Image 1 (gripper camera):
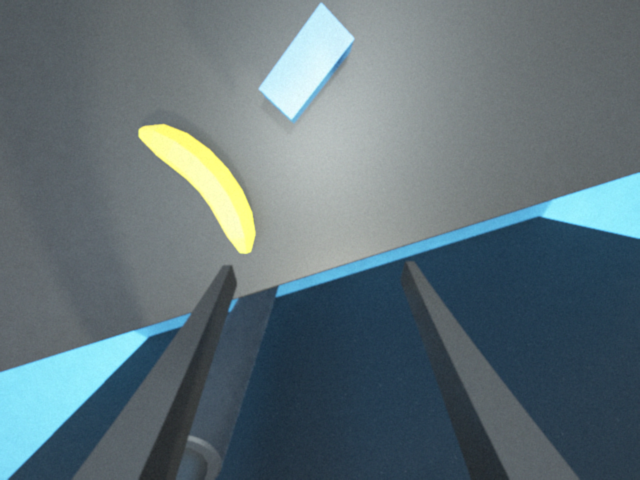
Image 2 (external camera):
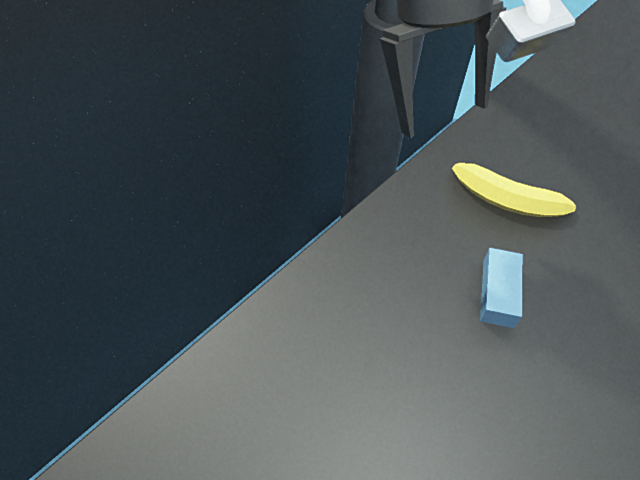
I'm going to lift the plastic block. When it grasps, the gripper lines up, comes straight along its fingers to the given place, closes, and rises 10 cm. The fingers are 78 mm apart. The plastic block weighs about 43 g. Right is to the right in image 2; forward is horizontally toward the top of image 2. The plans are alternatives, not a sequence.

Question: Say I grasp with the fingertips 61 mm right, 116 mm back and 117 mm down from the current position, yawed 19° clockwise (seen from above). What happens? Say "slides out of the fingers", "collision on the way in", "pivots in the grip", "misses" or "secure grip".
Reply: secure grip

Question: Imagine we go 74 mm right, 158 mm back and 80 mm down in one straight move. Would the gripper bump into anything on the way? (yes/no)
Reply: no

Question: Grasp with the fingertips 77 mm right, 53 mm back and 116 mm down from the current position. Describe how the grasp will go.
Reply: A finger catches its edge, and pushes it aside.

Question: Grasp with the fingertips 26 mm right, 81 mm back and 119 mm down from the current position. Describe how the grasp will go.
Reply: A finger hits the plastic block on the way in.

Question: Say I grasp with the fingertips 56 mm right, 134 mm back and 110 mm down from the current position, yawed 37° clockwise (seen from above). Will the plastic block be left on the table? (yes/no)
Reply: no

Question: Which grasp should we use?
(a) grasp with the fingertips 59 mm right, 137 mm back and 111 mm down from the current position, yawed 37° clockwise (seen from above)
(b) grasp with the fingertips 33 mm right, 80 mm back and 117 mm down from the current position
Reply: (a)

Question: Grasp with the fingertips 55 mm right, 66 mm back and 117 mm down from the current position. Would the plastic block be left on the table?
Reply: Yes.

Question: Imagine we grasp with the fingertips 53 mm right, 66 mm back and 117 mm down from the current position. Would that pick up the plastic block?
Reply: No

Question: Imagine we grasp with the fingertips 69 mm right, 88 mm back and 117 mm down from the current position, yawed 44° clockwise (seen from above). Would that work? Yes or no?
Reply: Yes

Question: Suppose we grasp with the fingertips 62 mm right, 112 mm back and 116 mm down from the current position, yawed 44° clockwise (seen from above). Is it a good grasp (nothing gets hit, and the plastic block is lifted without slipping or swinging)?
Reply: Yes

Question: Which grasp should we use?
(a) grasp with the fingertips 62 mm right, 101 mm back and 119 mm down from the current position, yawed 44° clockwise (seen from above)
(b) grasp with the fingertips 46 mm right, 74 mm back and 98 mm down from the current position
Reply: (a)
